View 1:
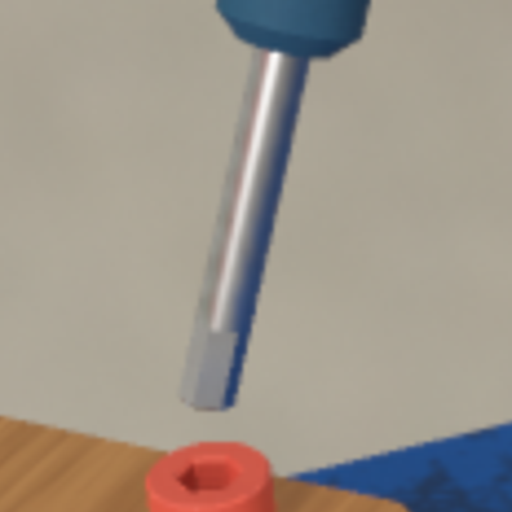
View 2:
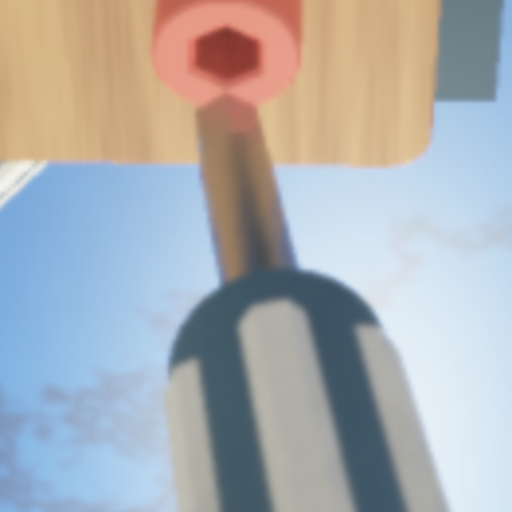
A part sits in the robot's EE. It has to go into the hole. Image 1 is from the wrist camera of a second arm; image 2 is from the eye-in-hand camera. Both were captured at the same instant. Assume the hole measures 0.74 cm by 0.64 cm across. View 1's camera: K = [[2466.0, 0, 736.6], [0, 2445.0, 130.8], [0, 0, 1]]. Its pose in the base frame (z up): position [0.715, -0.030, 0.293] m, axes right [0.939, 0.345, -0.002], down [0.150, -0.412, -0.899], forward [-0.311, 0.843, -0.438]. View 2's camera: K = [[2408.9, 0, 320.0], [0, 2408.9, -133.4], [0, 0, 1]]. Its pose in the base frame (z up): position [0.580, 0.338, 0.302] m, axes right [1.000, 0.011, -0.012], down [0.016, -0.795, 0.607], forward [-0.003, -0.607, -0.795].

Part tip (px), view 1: (205, 403)
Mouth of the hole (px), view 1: (208, 472)
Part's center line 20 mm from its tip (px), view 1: (240, 243)
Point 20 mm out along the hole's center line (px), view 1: (192, 329)
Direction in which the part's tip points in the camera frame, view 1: [-0.24, 0.96, 0.16]
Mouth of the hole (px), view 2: (226, 57)
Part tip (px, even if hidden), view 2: (226, 122)
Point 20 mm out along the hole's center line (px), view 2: (216, 204)
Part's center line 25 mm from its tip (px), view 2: (251, 239)
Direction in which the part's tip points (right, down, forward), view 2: [-0.12, -0.30, 0.95]
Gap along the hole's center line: 10 mm
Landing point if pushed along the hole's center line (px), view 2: (230, 54)
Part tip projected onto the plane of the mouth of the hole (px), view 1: (213, 471)
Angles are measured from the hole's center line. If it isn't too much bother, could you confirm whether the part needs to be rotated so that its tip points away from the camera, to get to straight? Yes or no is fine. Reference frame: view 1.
Yes
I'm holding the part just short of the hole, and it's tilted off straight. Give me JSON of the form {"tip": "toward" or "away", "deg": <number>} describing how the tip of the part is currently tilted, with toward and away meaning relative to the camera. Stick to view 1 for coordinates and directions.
{"tip": "toward", "deg": 13}
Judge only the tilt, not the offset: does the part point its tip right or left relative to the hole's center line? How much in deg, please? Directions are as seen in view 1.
17° left
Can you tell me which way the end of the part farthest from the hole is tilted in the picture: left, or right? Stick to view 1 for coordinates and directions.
Right
